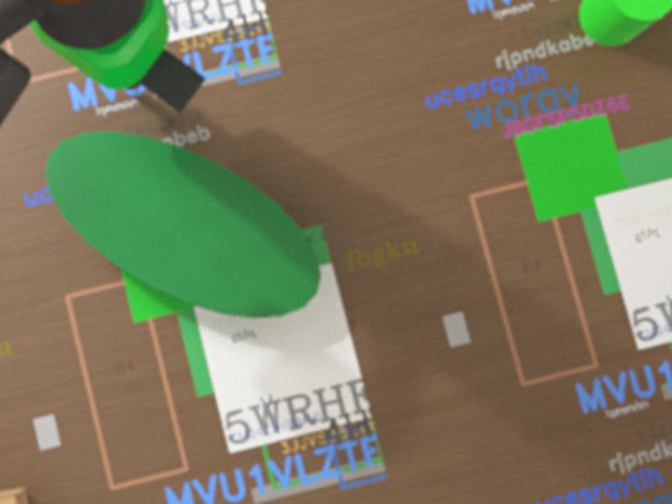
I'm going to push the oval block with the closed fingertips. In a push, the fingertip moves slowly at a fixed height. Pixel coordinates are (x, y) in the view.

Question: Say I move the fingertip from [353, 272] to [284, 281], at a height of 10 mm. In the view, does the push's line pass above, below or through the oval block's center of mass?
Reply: Below it

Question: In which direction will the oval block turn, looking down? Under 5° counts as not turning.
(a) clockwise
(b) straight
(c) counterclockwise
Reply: a
